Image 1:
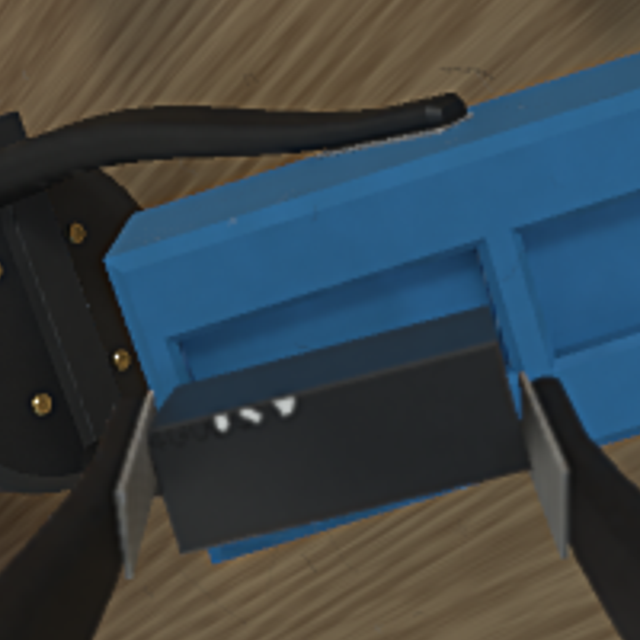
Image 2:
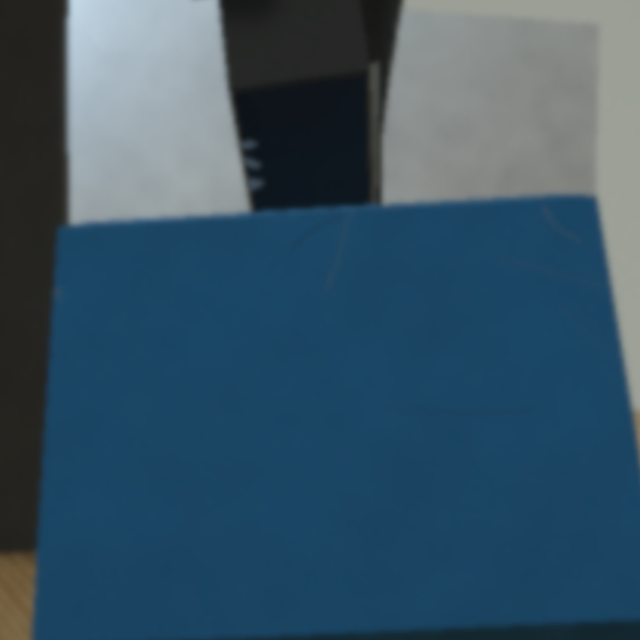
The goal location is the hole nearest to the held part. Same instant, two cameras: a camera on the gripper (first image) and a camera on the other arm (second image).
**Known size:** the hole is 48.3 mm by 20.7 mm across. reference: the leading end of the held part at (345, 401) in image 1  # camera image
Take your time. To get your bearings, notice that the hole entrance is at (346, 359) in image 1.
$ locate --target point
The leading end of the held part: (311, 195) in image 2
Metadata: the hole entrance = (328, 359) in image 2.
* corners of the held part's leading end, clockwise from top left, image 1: (180, 387), (485, 307), (514, 415), (212, 490)
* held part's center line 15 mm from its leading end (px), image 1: (338, 432)
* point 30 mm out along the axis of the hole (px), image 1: (359, 420)
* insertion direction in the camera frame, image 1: [-0.02, -0.21, 0.98]
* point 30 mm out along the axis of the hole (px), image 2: (319, 165)
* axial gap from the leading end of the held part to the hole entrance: 24 mm
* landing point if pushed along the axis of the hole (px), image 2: (318, 355)
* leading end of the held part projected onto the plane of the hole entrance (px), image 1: (336, 354)
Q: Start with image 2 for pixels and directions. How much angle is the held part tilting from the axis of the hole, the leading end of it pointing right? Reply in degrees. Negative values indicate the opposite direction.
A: 4
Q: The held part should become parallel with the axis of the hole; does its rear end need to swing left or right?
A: right
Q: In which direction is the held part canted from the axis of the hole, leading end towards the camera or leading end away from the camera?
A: away
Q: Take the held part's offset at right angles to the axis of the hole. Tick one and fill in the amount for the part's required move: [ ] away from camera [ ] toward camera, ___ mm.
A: Away from camera, 1 mm
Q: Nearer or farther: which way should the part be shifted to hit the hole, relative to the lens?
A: Farther
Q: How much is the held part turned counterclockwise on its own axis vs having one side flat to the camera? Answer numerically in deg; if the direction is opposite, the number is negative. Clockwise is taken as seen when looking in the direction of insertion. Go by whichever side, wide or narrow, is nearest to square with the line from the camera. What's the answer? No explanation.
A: 1
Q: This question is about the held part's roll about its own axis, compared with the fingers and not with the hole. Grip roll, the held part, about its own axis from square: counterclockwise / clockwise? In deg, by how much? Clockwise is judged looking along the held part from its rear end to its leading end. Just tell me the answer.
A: 13° counterclockwise
